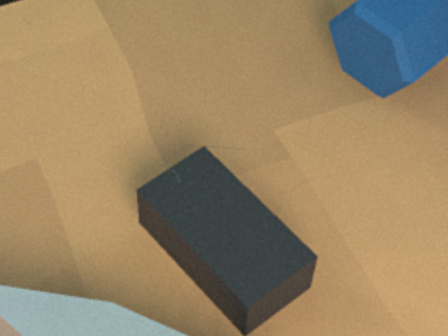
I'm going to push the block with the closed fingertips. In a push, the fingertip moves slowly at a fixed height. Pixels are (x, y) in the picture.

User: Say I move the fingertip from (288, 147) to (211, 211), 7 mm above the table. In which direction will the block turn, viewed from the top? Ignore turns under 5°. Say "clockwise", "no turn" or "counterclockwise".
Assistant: counterclockwise
